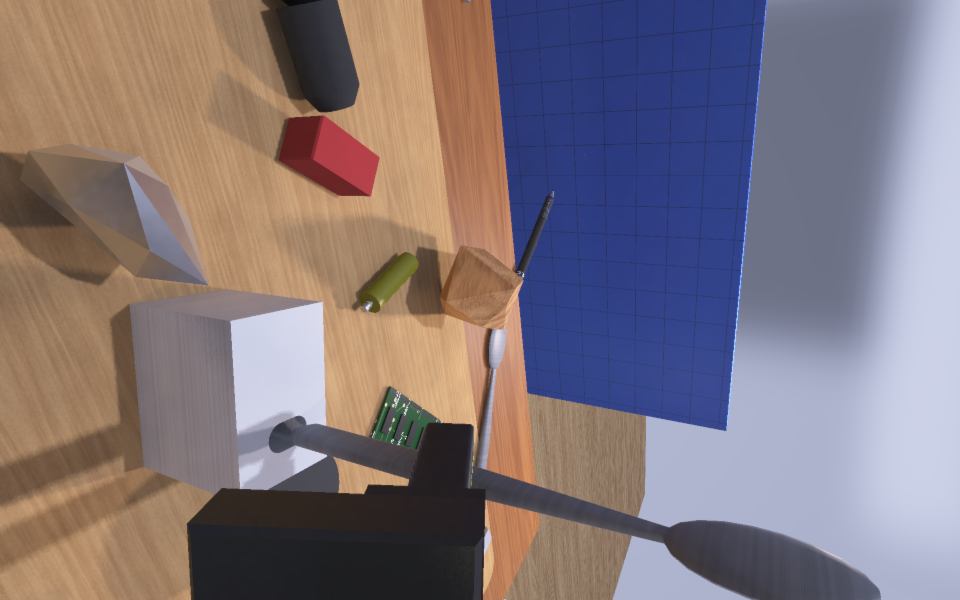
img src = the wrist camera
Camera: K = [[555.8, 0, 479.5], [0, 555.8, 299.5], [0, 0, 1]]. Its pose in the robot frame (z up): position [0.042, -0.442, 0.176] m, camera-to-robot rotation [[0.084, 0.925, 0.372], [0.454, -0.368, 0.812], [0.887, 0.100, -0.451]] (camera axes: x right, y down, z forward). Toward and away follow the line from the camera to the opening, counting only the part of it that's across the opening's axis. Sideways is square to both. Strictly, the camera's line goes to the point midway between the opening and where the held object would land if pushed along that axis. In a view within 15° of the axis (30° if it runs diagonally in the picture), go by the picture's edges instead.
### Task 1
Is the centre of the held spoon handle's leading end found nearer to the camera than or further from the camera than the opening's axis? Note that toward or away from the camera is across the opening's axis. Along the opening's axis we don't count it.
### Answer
Further

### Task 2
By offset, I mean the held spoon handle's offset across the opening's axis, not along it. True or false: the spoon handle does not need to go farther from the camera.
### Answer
True

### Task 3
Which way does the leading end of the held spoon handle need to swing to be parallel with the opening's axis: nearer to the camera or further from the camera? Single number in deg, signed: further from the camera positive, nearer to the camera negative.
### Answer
0

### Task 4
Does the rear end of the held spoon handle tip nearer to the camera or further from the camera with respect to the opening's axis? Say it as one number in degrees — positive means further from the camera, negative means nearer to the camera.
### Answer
0

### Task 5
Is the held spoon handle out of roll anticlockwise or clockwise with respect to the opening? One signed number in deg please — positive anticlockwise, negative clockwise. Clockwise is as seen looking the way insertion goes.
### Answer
-1

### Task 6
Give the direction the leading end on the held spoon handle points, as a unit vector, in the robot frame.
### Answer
[0.00, 0.00, -1.00]

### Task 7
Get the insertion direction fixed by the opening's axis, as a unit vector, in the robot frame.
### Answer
[0.00, 0.00, -1.00]

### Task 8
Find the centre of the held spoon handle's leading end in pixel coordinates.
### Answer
(298, 432)

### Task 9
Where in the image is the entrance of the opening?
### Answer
(288, 434)

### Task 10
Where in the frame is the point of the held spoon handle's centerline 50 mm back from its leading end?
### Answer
(427, 468)

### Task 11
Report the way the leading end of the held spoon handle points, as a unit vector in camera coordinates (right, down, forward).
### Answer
[-0.89, -0.10, 0.45]

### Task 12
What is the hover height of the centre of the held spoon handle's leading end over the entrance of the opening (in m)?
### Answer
0.0018 m

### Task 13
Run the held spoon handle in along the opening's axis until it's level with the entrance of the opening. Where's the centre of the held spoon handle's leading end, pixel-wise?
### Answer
(294, 431)

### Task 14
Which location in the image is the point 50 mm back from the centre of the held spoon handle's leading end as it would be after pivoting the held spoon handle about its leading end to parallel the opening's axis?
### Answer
(427, 468)

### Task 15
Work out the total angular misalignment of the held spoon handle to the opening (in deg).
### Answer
0°
